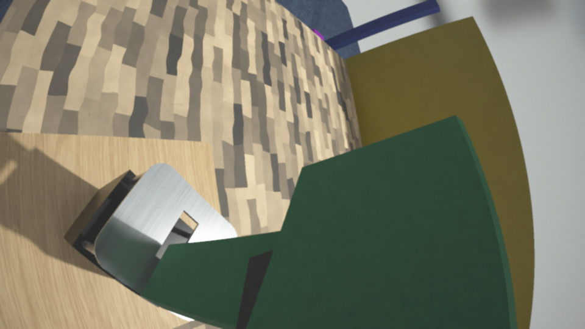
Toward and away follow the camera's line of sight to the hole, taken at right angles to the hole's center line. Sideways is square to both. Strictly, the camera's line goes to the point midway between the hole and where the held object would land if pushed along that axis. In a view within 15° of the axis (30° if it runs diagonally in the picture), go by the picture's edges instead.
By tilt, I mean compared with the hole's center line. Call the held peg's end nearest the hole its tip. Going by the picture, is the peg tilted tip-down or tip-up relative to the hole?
tip-down
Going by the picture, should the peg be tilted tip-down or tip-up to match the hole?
tip-up
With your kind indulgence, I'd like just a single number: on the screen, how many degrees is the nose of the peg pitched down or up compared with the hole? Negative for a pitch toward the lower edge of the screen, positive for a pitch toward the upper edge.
-5°
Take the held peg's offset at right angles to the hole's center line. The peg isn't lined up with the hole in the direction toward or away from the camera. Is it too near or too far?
Too near
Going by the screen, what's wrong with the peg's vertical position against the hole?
It's low
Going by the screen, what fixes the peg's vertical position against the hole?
Bring it higher
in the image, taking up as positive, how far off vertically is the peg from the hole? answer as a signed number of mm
-21.3 mm
